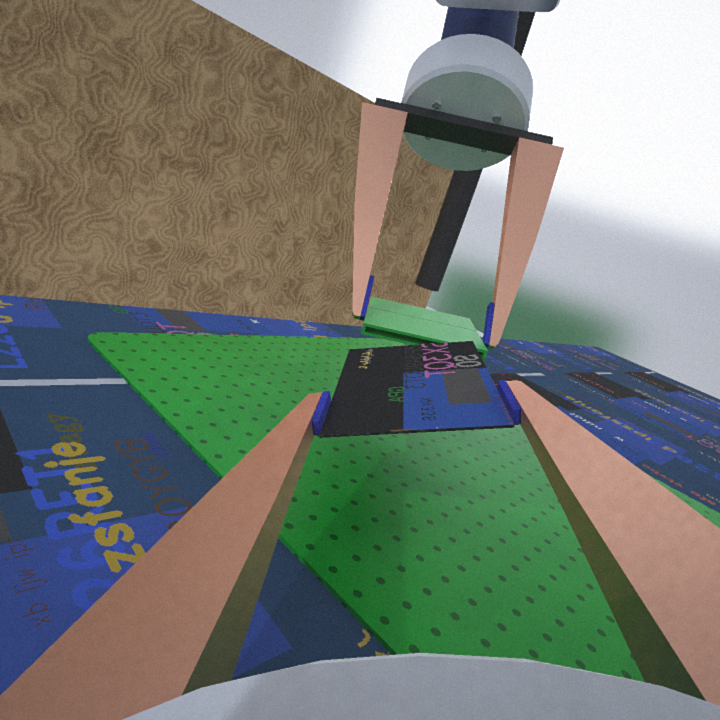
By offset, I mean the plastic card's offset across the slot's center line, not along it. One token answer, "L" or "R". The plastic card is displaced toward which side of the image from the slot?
L

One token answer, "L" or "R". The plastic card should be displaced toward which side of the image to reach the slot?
R

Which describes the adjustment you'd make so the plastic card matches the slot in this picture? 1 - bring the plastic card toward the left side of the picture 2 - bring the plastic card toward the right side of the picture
2

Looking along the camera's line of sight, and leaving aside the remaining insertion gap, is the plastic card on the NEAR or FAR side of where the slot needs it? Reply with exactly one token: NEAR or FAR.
NEAR

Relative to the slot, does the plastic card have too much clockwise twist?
No.
